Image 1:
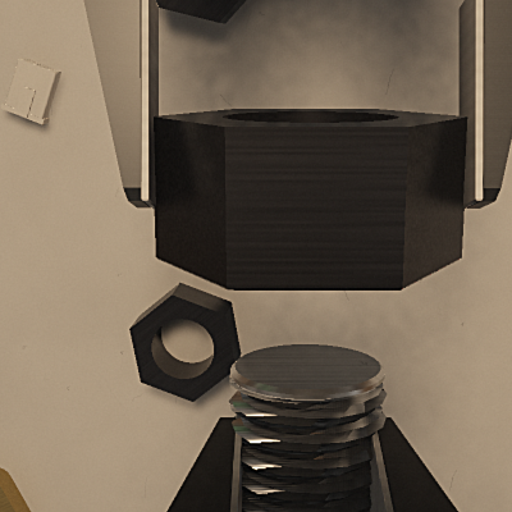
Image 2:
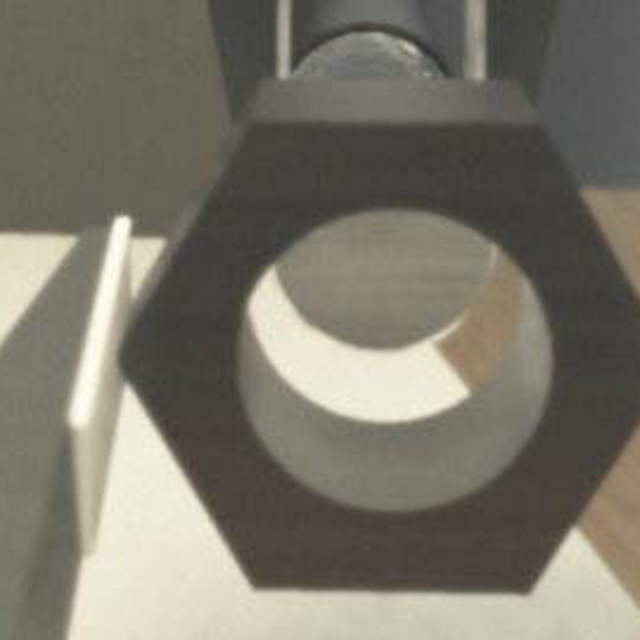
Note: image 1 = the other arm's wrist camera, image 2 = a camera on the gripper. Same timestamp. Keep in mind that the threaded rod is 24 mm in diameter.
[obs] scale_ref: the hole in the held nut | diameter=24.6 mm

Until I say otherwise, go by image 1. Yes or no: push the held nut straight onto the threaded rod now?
Yes. It's lined up and straight, so slide it straight on.
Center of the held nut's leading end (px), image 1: x=308, y=259
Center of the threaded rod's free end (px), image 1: x=307, y=365
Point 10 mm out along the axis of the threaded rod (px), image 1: x=308, y=300
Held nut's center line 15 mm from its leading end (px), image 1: x=309, y=155
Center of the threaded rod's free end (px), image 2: x=380, y=243
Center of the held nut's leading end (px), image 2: x=385, y=289
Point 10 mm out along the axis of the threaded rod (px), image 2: x=384, y=271
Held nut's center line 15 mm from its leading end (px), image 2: x=391, y=341
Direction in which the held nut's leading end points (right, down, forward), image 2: [0.04, -0.15, 0.99]
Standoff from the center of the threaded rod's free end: 1.61 cm
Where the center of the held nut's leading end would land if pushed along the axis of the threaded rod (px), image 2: x=380, y=243
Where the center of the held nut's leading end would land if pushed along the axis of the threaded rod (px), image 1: x=307, y=365
